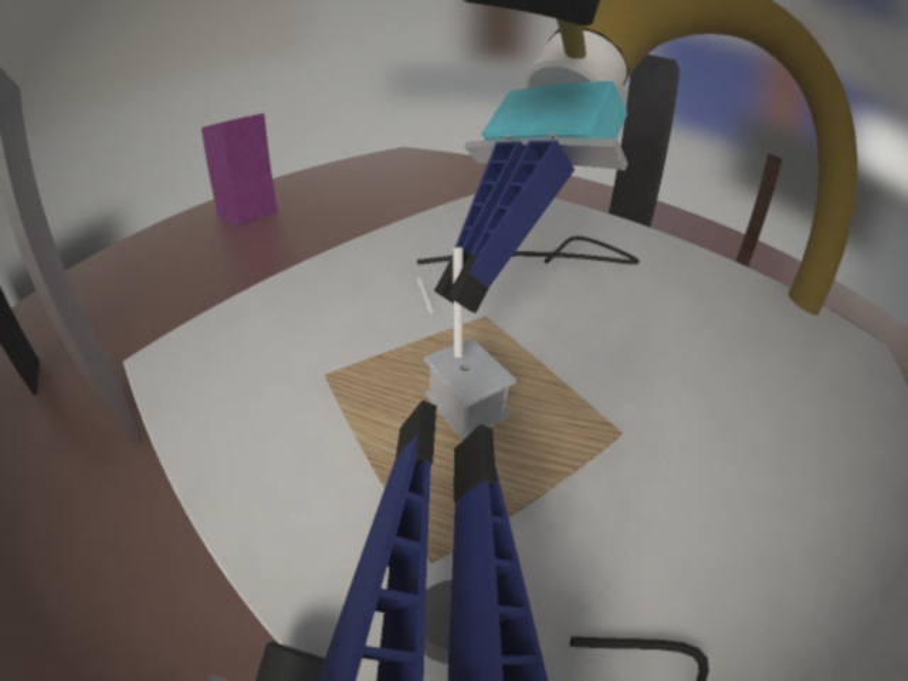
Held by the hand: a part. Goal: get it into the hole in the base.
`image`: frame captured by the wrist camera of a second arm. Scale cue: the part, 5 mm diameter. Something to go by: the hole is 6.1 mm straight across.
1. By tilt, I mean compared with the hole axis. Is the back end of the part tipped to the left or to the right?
left
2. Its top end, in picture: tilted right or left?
left
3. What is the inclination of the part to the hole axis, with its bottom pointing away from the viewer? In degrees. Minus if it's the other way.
-12.4
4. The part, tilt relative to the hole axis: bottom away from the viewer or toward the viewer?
toward
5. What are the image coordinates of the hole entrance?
(464, 367)
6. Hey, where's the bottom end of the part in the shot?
(458, 356)
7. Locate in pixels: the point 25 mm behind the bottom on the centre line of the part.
(458, 316)
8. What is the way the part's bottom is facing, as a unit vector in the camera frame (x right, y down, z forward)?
[0.01, 0.90, 0.44]
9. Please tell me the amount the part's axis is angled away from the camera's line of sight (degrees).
61.6 deg
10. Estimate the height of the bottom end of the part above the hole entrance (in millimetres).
8 mm
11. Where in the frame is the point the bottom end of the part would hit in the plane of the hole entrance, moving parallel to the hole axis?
(457, 366)
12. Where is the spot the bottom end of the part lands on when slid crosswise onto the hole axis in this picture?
(465, 357)
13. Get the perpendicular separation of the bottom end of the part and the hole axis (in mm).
4 mm
